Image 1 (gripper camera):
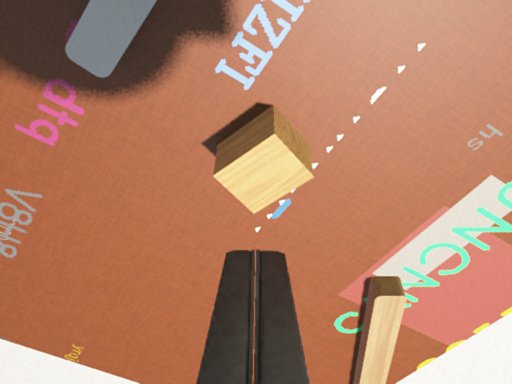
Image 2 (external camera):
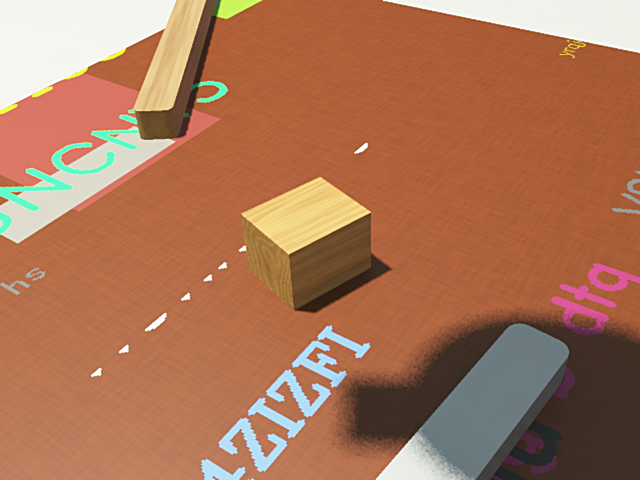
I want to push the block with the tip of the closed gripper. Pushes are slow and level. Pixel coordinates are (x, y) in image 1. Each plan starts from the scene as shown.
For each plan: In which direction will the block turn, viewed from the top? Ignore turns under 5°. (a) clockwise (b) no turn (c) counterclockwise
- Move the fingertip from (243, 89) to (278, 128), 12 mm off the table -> a
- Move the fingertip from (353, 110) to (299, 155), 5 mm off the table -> a
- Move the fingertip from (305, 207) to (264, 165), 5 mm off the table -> a
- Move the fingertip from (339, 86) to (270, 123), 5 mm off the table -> c
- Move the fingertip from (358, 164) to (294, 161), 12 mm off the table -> b
